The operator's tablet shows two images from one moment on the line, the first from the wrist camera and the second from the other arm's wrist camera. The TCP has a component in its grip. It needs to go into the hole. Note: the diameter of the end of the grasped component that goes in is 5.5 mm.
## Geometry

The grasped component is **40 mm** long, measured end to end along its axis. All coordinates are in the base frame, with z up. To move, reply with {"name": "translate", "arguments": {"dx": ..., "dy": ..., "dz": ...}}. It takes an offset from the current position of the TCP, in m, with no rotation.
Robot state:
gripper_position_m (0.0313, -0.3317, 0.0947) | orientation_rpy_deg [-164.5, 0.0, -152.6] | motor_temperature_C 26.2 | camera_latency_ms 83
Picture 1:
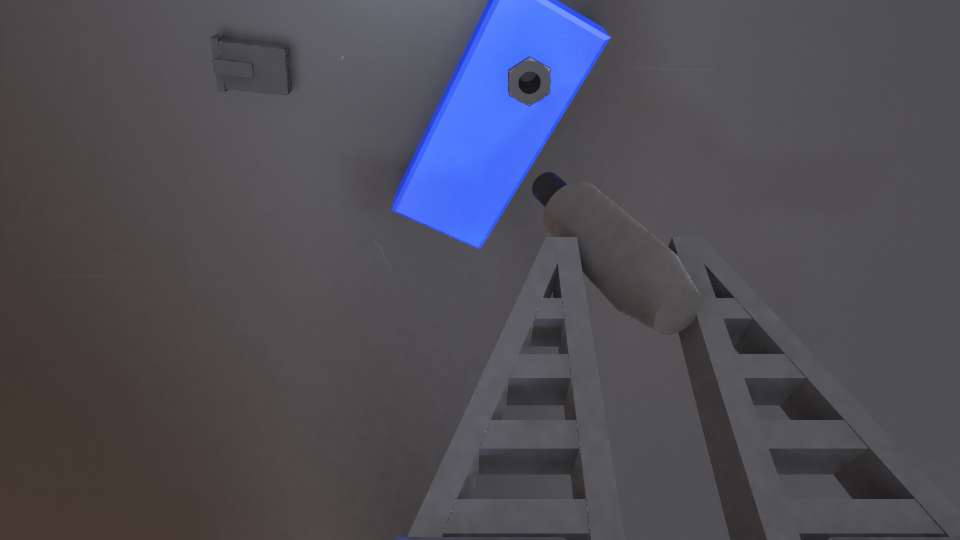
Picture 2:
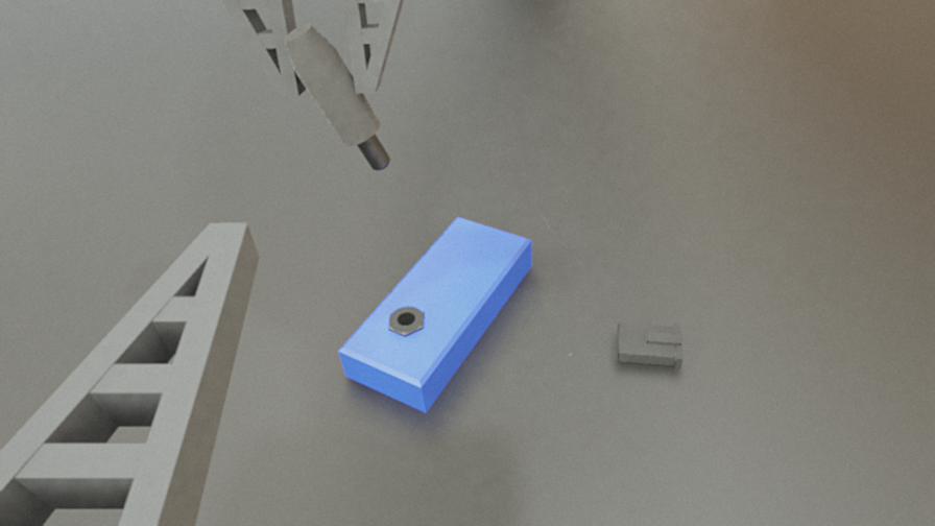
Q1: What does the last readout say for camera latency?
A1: 83 ms
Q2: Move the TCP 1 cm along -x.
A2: {"name": "translate", "arguments": {"dx": -0.0100, "dy": 0.0000, "dz": 0.0000}}
